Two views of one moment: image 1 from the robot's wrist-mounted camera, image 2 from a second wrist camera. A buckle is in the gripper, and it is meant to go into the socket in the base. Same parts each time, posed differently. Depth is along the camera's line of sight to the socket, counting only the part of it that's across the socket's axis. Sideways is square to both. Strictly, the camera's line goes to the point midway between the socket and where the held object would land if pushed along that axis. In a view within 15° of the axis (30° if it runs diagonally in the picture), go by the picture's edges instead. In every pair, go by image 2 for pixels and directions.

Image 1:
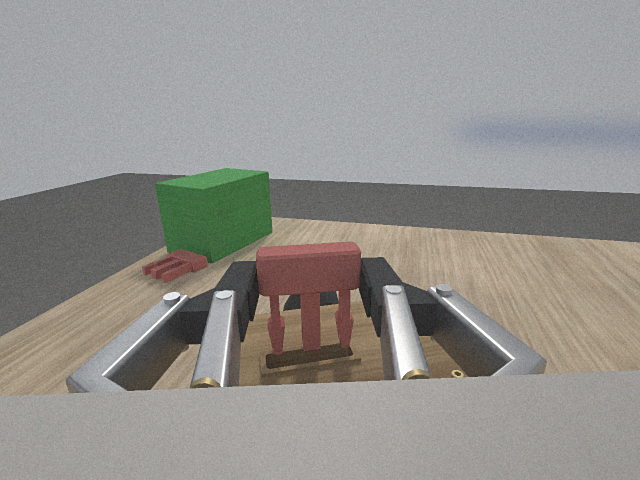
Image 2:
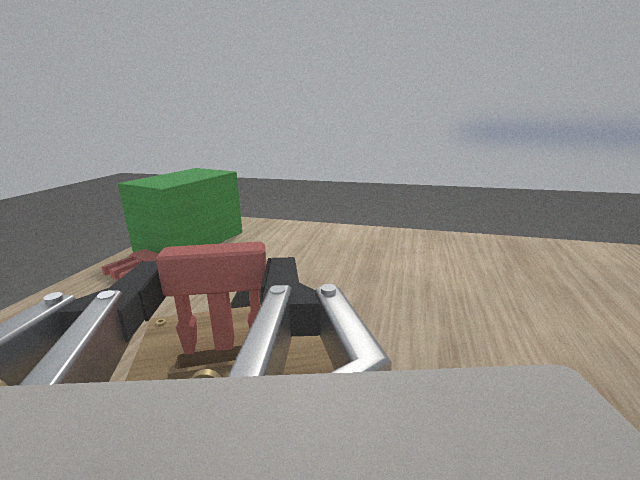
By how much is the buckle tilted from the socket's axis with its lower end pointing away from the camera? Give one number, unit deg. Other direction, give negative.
0

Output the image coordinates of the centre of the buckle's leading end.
(225, 344)

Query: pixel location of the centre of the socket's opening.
(221, 354)

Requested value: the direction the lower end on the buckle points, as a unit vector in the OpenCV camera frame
[0.01, 0.93, 0.36]

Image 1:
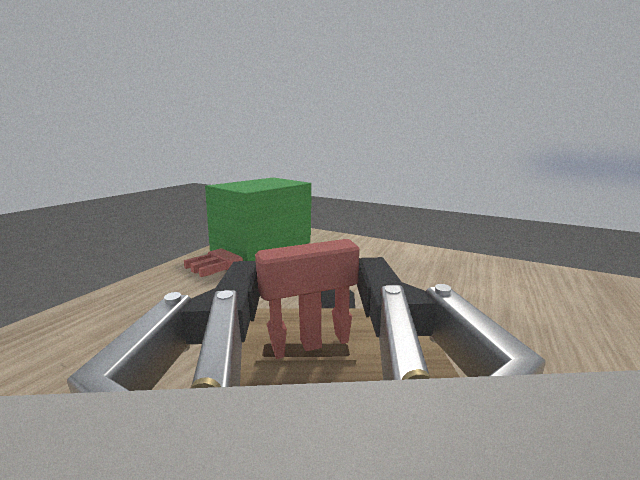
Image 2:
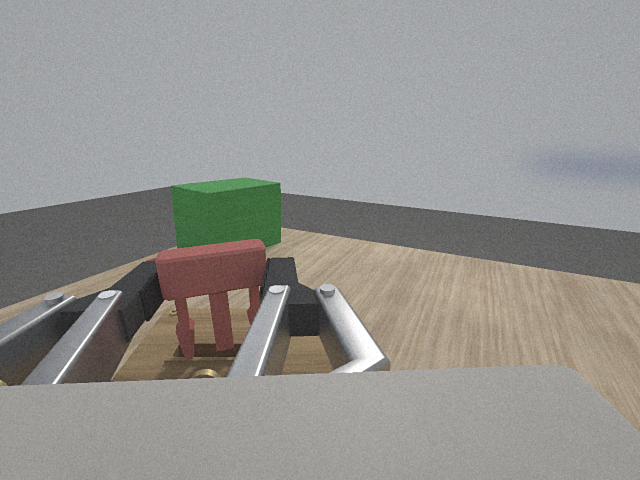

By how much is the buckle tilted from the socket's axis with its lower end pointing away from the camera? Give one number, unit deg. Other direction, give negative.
3

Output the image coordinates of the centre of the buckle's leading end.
(224, 344)

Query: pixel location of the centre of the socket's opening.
(219, 350)

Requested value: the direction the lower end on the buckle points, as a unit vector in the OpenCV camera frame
[0.01, 0.93, 0.36]

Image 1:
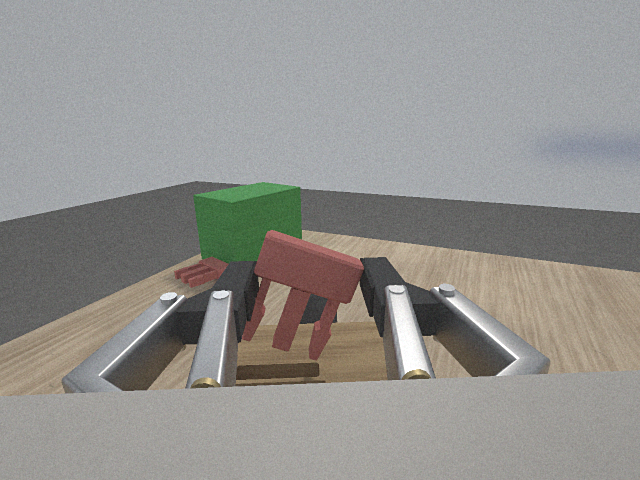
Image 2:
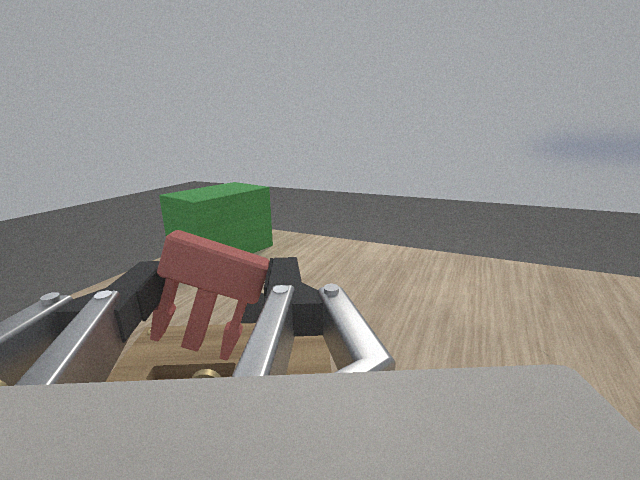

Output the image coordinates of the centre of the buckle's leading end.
(192, 344)

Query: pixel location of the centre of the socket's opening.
(192, 371)

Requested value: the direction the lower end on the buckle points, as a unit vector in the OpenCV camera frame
[-0.34, 0.91, 0.23]
